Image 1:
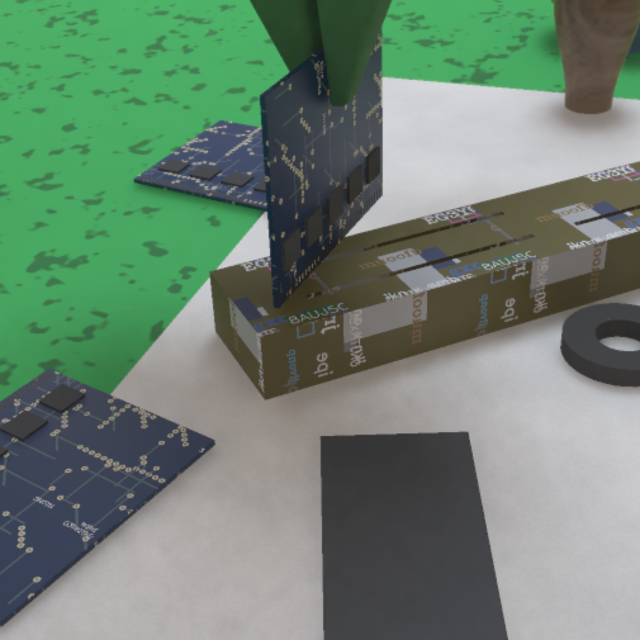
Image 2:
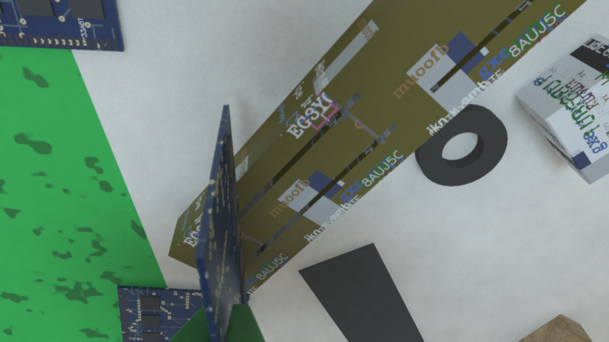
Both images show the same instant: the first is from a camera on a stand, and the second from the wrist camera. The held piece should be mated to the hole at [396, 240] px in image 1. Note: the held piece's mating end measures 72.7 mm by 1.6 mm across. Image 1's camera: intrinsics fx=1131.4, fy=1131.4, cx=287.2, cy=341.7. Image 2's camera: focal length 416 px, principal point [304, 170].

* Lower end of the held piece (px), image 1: [332, 247]
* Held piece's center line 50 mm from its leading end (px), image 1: [327, 83]
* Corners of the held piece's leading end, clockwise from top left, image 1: [376, 196], [380, 197], [281, 306], [276, 305]
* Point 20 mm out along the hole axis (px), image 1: [396, 178]
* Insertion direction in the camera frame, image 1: [0.05, 0.83, 0.55]
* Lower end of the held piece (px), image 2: [235, 200]
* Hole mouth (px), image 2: [281, 173]
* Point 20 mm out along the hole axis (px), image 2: [283, 212]
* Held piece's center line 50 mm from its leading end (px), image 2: [223, 329]
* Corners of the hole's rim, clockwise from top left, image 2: [354, 94], [359, 98], [222, 237], [217, 234]
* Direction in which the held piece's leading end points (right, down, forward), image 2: [-0.07, -0.57, 0.82]
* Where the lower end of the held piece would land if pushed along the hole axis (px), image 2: [235, 200]
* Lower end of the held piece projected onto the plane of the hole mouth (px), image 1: [332, 248]

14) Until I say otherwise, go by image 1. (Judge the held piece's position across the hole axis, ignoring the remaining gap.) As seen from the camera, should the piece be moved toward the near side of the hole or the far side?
far

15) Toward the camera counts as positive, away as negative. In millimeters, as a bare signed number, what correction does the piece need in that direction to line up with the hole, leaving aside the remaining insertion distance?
-3.7

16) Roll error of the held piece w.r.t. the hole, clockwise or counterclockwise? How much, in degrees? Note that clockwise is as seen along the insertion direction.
Counterclockwise, 40°

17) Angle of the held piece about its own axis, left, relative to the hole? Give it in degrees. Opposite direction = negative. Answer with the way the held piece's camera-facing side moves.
-40
